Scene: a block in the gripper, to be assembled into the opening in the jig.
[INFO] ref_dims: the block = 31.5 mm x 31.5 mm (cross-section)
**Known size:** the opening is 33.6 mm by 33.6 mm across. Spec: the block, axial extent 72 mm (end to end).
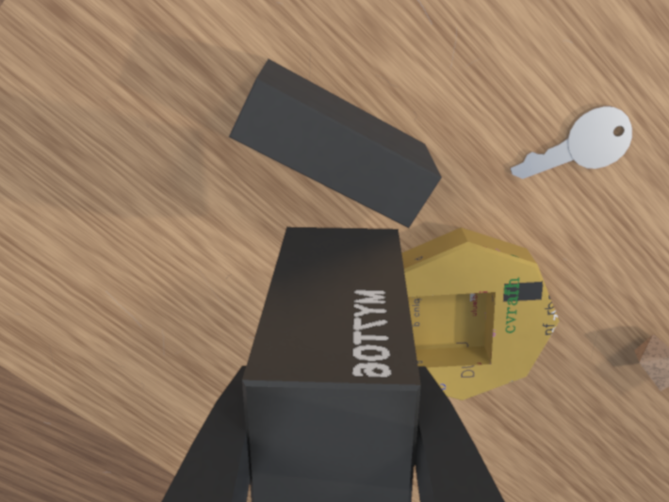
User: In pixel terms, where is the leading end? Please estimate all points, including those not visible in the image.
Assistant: x=341, y=276
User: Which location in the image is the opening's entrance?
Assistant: x=450, y=331
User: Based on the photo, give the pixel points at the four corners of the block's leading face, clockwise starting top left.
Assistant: x=289, y=228, x=395, y=230, x=390, y=321, x=292, y=318
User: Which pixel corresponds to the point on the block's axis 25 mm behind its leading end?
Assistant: x=339, y=320
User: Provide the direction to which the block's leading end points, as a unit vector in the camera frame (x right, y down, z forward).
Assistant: [0.04, -0.42, 0.90]
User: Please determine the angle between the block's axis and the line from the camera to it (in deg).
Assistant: 27
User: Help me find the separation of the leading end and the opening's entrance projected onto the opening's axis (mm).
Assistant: 42.9
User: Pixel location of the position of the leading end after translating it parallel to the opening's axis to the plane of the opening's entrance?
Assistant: x=340, y=219
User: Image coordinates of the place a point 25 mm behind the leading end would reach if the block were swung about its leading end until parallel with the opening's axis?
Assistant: x=343, y=322
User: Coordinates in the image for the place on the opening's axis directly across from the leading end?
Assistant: x=473, y=404
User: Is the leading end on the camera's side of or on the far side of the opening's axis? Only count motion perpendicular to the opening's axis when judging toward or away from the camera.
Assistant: Camera's side
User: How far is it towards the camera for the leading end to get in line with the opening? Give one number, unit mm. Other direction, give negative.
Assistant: -56.1
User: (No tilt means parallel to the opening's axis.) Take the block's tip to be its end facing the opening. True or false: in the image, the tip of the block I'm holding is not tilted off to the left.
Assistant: True
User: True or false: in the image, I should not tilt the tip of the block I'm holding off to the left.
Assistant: False
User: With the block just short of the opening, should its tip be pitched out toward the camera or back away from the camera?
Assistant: Out toward the camera
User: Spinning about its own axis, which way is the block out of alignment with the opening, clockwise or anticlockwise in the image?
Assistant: It's out clockwise.
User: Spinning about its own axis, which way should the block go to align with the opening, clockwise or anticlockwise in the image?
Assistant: It should go anticlockwise.
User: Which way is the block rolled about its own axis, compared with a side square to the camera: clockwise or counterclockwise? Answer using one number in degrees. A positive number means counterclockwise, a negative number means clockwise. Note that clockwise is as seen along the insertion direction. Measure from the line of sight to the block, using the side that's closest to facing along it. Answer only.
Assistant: 3
